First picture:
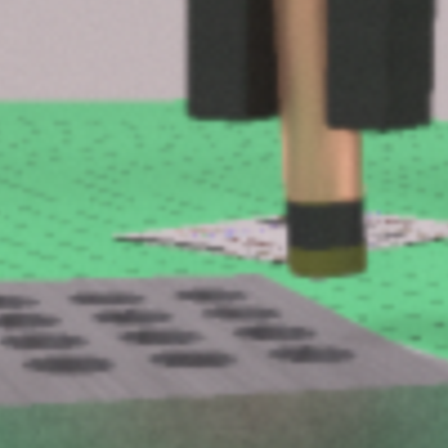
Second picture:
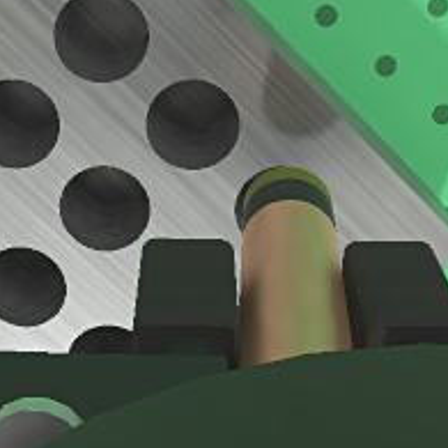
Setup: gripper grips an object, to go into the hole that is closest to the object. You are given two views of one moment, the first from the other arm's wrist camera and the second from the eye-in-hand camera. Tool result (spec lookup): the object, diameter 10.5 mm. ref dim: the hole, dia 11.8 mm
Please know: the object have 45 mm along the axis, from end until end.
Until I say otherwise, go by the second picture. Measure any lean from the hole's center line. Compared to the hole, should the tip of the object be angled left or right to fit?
Left.
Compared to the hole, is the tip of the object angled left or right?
Right.
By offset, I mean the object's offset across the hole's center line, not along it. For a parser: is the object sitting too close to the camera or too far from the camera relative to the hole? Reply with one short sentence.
It is too close to the camera.
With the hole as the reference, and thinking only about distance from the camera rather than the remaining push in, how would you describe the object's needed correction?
Further from the camera
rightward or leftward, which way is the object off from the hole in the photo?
rightward
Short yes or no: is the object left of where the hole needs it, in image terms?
No
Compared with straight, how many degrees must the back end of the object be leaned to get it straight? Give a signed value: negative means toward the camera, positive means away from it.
-1.7°
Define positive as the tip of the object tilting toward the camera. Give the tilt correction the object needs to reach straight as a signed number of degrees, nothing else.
-1.7
